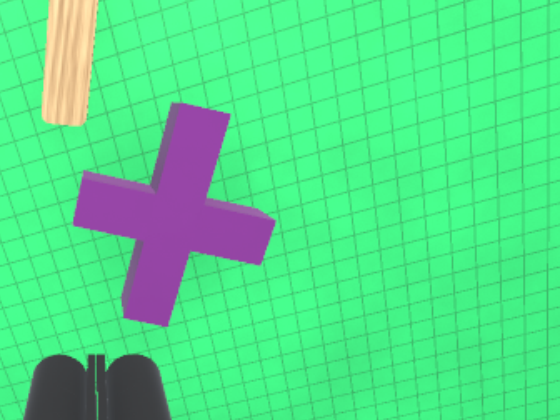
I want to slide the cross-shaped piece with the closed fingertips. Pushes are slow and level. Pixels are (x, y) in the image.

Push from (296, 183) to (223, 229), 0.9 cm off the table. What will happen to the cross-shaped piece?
It slides, and turns clockwise by about 25° (seen from above).
